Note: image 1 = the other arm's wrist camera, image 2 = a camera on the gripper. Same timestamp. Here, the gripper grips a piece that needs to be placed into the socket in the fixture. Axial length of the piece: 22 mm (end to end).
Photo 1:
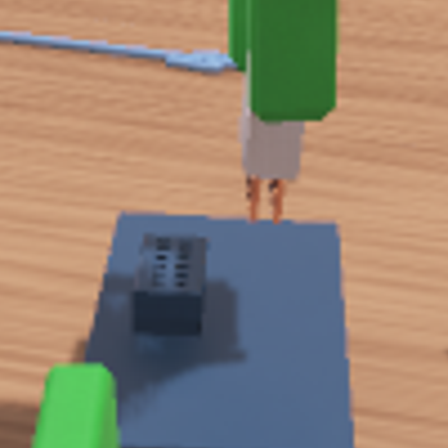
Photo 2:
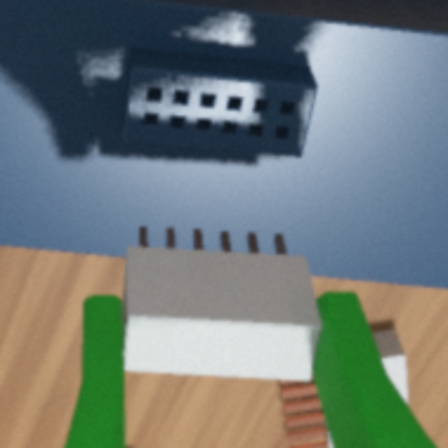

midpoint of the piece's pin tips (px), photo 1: x=262, y=200
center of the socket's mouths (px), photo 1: x=171, y=261
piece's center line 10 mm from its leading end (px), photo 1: x=269, y=138
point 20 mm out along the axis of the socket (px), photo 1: x=175, y=137
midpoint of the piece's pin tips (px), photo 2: x=209, y=244
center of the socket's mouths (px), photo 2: x=219, y=114
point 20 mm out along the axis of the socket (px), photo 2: x=232, y=184
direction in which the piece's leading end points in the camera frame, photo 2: [0.02, -0.61, 0.79]
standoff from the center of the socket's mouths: 11 mm
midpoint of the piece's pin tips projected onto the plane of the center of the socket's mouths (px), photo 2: x=203, y=205
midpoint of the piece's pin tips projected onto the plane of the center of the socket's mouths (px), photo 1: x=259, y=265

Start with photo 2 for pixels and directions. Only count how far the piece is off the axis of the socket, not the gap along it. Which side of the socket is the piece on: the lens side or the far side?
the far side

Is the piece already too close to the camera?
No

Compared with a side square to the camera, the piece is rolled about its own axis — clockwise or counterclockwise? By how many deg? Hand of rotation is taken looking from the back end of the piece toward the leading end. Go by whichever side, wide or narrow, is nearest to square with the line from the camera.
clockwise, 12.0 degrees

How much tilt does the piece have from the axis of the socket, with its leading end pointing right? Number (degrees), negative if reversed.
1.1

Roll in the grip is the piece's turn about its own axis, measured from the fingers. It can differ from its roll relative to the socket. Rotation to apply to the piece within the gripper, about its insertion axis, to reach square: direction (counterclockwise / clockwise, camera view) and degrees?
counterclockwise, 4.5°

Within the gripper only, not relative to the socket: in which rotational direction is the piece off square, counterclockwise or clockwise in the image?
Clockwise

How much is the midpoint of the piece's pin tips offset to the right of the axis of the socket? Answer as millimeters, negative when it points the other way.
-4

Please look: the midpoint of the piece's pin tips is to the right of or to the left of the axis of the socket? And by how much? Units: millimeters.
left, 4 mm
